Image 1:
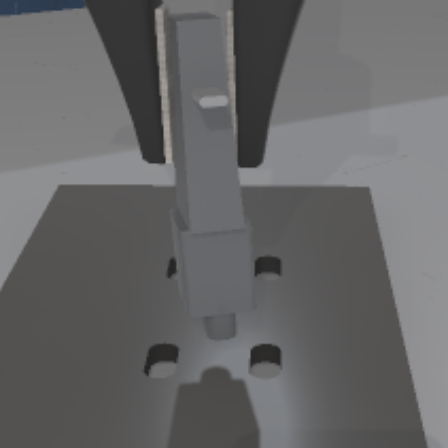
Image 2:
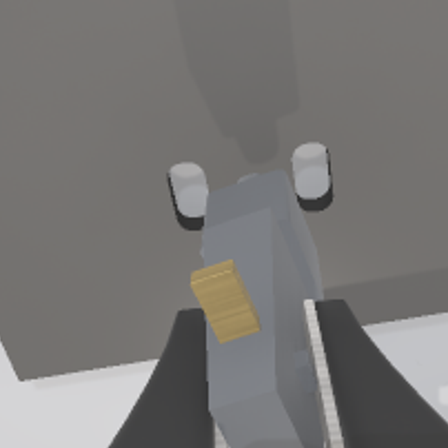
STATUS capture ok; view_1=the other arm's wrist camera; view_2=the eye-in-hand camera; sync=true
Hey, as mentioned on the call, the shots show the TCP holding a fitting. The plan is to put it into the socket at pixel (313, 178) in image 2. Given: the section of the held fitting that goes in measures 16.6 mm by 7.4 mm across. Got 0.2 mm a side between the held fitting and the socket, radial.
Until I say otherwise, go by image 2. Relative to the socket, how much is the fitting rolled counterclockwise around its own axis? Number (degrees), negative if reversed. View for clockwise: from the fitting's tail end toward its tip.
12
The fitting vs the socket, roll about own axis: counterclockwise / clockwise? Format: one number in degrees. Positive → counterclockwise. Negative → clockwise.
12
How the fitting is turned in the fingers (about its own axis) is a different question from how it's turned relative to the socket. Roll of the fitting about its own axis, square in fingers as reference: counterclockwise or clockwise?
Counterclockwise
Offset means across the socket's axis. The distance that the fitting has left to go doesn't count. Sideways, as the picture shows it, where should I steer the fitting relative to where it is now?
Further right
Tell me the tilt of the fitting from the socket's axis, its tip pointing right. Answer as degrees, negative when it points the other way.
3
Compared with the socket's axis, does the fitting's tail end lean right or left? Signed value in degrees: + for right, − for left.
-3
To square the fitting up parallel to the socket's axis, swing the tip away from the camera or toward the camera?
Toward
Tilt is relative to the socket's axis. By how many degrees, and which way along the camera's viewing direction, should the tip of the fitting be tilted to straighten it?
6° toward the camera
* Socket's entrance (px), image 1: [265, 360]
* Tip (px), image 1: [218, 327]
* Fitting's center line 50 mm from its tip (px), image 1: [199, 105]
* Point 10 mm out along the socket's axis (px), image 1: [265, 324]
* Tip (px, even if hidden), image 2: [262, 208]
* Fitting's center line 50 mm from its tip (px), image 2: [267, 368]
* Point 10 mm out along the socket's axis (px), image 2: [319, 203]
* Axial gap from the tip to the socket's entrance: 8.9 mm
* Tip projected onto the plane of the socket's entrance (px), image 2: [259, 185]
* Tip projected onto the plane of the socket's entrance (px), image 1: [219, 359]
